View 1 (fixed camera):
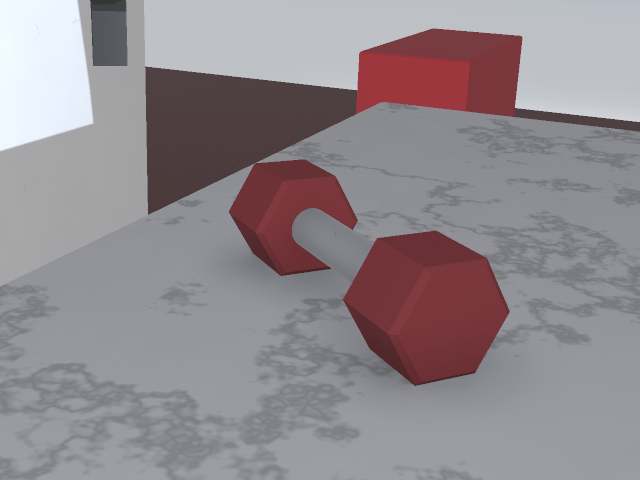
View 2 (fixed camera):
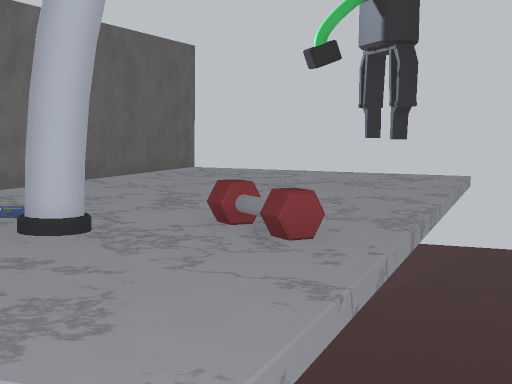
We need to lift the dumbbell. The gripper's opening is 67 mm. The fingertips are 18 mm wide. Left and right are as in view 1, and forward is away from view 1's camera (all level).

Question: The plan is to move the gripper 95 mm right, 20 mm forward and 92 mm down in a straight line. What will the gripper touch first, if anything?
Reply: The dumbbell
